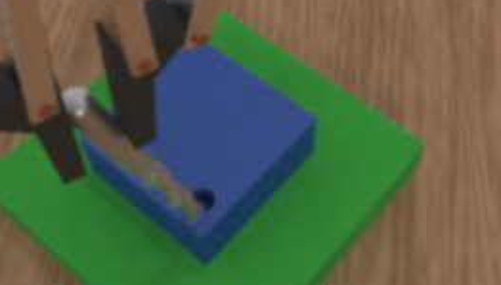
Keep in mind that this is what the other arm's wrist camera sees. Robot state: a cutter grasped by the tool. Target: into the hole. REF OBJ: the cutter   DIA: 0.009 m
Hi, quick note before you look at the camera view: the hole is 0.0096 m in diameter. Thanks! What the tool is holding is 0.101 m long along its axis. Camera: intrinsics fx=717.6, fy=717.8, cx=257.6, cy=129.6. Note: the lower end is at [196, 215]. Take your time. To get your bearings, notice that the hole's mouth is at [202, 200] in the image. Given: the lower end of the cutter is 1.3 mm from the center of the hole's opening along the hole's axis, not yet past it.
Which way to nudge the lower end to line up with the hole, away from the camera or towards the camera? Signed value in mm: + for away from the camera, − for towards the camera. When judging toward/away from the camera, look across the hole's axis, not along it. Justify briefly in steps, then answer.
Lower end at [196, 215], hole at [202, 200]
Gap along the axis ≈ 1.3 mm
Pushed straight in, it lands at [196, 216]
Its miss has a component of 15.2 px towards the camera
Scale that way ≈ 2.4 px/mm
Offset = 15.2 / 2.4 = 6.3 mm
So: +6.3
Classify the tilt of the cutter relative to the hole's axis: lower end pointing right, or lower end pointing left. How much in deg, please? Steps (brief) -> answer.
Lower end at [196, 215]
50 mm back along its center line: [147, 169]
If it were straight, that would be at [183, 146]
The difference has a component of 39.6 px left
At about 3.25 px/mm, that's 39.6 / 3.25 = 12.2 mm
Its tail end leans asin(12.2 / 50) = 14° that way, so its lower end points right
So: right, 14°
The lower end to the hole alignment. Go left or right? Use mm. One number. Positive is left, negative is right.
-3.2
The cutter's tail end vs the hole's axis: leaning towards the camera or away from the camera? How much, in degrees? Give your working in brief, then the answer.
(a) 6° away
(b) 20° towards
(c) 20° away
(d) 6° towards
Lower end at [196, 215]
50 mm back along its center line: [147, 169]
If it were straight, that would be at [183, 146]
The difference has a component of 14.0 px towards the camera
At about 2.78 px/mm, that's 14.0 / 2.78 = 5.0 mm
Its tail end leans asin(5.0 / 50) = 6° that way, so its lower end points away from the camera
So: d
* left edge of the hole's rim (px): [190, 202]
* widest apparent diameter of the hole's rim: 26 px
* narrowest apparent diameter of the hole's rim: 23 px
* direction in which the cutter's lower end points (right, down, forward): [0.23, 0.38, 0.89]
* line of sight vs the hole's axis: 27°
